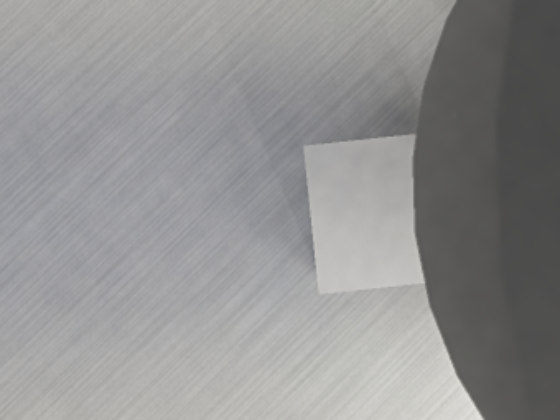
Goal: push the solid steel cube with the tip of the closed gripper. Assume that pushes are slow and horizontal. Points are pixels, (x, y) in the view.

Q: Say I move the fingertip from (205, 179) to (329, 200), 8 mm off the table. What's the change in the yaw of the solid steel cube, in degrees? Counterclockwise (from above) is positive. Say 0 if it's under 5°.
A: 0

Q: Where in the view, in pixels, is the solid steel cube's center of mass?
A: (380, 210)

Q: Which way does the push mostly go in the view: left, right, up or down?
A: right
